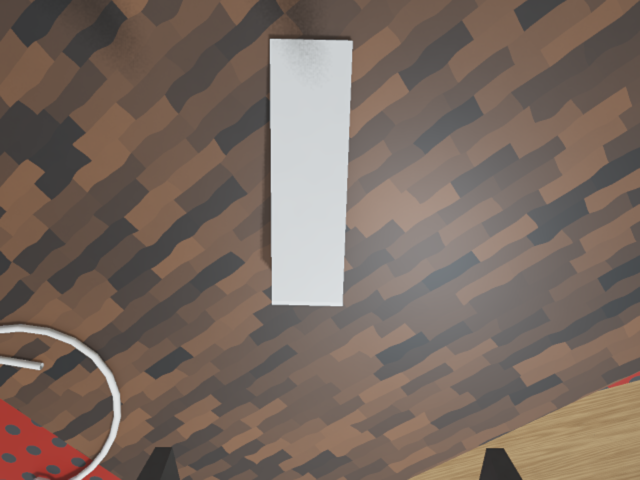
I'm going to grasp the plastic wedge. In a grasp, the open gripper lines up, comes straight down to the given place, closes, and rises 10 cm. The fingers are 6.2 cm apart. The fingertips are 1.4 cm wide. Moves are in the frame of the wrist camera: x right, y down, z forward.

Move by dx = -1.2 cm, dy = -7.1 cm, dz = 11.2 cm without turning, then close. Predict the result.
It's held firmly, and lifts cleanly.

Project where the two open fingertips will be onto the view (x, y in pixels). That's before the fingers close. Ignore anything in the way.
(231, 190) and (365, 189)

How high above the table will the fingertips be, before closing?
0.6 cm
